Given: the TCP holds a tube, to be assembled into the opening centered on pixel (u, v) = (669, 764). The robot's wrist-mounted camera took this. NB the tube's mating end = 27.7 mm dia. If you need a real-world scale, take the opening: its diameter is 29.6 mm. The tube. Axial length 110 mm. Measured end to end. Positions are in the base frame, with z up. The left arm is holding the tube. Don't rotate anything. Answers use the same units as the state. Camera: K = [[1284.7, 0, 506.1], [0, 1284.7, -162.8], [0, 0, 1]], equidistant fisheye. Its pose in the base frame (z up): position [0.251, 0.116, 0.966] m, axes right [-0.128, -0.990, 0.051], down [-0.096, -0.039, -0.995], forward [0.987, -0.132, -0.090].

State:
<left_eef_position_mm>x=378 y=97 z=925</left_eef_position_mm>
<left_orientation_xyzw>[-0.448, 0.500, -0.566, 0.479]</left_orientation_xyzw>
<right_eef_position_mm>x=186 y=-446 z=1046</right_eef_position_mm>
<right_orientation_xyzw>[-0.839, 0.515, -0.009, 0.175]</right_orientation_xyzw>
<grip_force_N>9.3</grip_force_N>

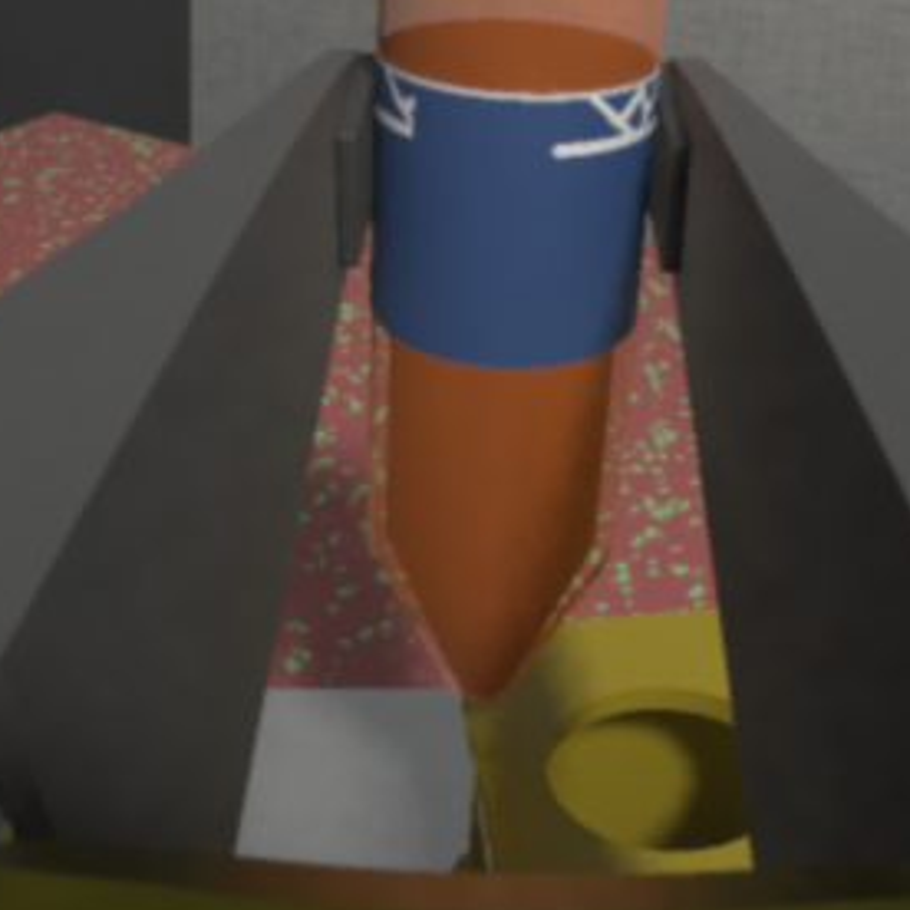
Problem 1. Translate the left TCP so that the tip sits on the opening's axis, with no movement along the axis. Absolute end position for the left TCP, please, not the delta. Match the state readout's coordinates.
x=367 y=76 z=925
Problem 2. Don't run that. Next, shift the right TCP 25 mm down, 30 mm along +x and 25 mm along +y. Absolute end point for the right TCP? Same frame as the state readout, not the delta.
x=216 y=-421 z=1021
